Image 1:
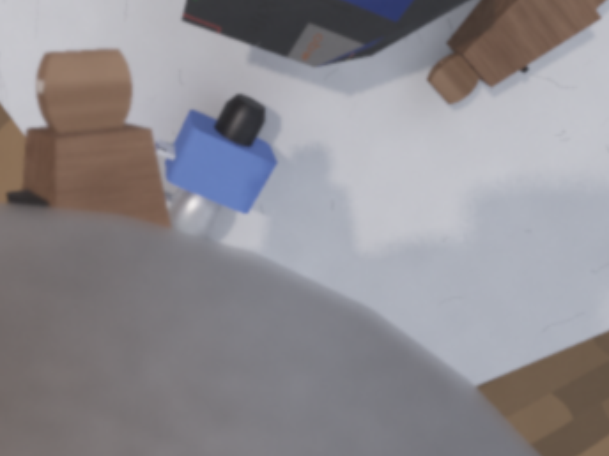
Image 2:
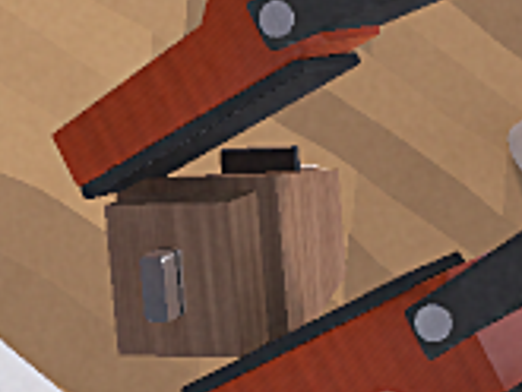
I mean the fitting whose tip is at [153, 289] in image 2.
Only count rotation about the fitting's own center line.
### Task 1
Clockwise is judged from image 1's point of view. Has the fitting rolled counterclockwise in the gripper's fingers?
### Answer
yes
